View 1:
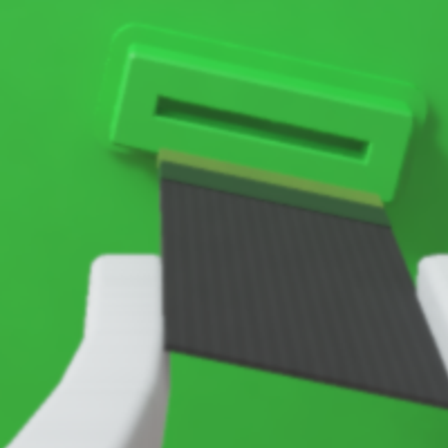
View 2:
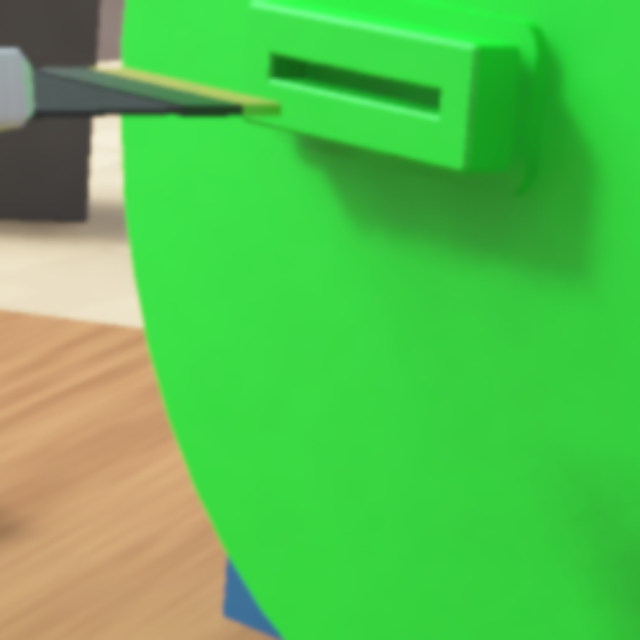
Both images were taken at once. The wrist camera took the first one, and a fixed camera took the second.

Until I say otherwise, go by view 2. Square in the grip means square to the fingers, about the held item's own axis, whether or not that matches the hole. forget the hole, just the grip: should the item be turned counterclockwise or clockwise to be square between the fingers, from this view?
counterclockwise

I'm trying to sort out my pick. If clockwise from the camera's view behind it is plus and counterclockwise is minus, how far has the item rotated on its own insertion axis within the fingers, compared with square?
13°

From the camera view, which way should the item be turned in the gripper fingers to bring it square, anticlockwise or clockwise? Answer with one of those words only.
anticlockwise
